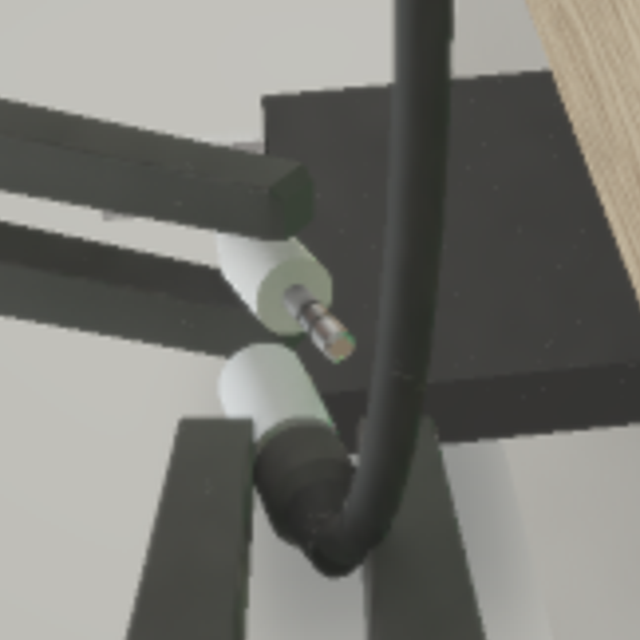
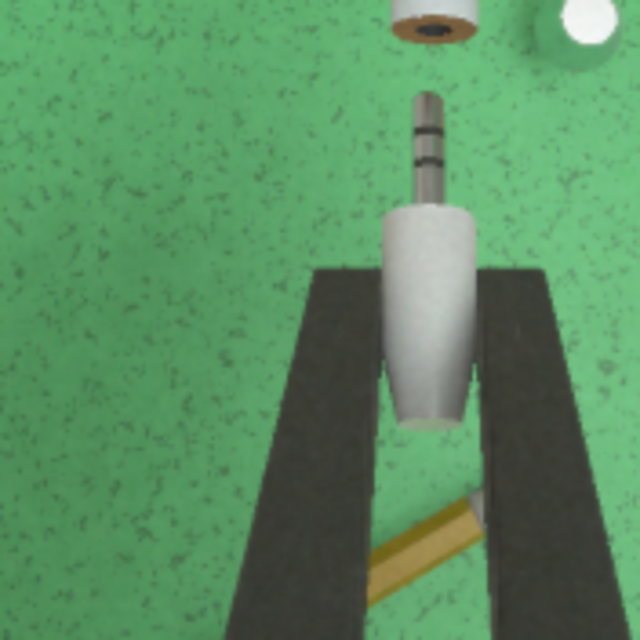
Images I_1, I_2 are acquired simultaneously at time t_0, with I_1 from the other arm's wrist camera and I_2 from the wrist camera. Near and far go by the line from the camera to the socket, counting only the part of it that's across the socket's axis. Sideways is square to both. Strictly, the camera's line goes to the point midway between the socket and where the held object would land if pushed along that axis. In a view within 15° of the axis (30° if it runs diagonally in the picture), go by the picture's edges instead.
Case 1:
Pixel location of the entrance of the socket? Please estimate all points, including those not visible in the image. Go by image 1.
(261, 382)
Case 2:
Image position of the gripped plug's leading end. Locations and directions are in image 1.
(340, 348)
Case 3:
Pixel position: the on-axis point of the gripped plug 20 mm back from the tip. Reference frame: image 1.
(276, 276)
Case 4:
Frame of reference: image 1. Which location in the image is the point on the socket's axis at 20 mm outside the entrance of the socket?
(224, 300)
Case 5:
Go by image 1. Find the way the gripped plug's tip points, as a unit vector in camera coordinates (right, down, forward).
[0.36, 0.24, -0.90]
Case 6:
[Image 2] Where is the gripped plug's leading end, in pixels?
(428, 96)
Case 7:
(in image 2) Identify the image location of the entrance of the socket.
(434, 30)
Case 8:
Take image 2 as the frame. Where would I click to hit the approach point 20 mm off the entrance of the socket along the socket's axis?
(433, 222)
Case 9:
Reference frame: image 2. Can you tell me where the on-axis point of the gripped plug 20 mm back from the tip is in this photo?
(429, 277)
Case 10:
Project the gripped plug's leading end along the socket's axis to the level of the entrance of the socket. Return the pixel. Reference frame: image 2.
(428, 59)
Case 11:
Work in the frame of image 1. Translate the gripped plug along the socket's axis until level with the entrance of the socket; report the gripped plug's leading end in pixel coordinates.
(351, 366)
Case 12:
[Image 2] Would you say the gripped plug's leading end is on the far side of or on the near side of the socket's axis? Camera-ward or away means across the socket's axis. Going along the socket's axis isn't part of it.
far side
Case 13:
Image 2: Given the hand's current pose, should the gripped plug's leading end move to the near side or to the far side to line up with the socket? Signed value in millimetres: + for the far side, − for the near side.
-10
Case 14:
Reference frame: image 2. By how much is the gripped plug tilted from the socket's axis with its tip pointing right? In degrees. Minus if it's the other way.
-1
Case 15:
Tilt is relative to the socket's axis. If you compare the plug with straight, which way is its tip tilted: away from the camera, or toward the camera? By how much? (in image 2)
Away from the camera, 7 degrees
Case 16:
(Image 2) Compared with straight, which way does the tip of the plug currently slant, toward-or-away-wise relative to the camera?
Away from the camera
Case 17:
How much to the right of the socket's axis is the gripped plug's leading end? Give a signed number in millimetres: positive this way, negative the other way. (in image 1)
9
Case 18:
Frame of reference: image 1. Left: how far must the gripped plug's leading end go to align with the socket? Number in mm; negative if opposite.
9
